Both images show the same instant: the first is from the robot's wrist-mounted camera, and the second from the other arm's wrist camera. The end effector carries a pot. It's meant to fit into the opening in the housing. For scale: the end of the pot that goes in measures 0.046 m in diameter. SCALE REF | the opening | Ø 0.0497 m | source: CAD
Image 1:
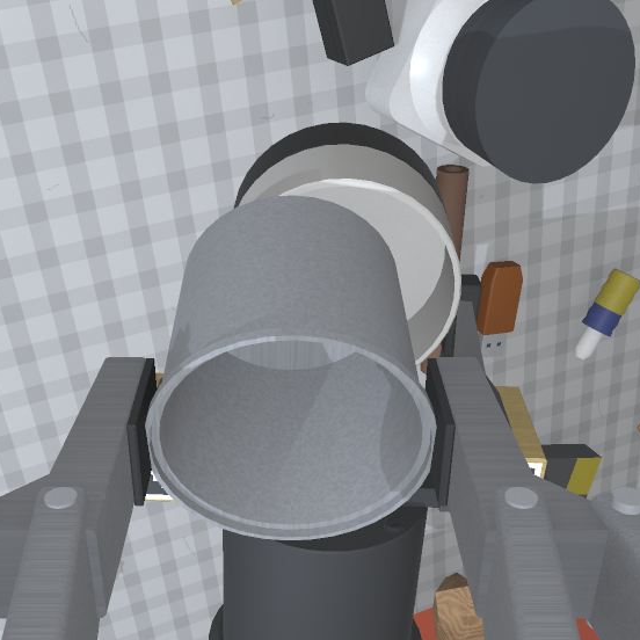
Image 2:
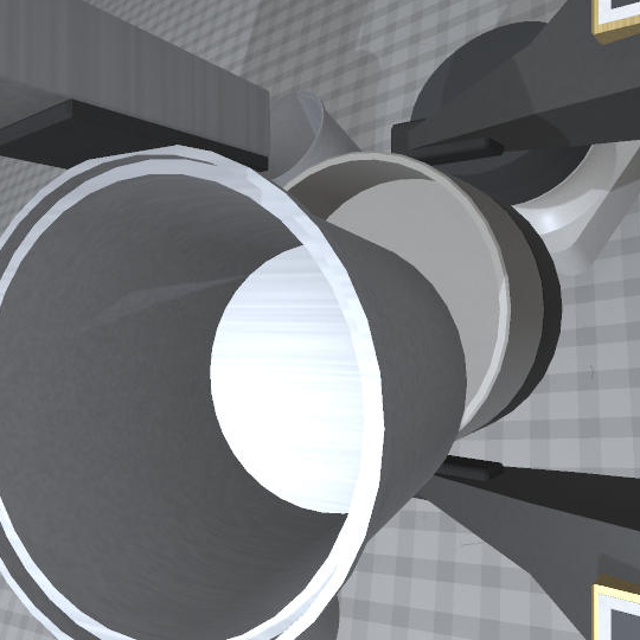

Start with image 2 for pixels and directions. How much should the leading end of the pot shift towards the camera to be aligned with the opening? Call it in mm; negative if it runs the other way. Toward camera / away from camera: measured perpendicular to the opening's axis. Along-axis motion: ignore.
4
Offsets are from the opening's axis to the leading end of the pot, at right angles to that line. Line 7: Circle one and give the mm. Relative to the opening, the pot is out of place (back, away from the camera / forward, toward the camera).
Back, away from the camera, 4 mm
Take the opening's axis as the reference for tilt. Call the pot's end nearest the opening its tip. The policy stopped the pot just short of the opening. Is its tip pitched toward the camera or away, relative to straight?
Its tip is pitched away from the camera.
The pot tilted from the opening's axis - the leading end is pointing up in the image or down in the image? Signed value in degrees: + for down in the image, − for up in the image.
1
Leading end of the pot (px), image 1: (290, 289)
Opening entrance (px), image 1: (340, 293)
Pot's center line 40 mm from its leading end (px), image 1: (290, 420)
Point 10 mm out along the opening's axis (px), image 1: (341, 316)
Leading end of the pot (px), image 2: (326, 376)
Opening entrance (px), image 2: (351, 309)
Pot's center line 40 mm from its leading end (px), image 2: (177, 400)
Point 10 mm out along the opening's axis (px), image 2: (319, 309)
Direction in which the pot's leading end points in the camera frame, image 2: [0.43, 0.03, 0.90]
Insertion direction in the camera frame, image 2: [0.55, 0.00, 0.84]
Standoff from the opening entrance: 4 mm
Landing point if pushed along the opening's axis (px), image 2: (338, 374)
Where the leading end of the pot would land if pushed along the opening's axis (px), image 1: (291, 281)
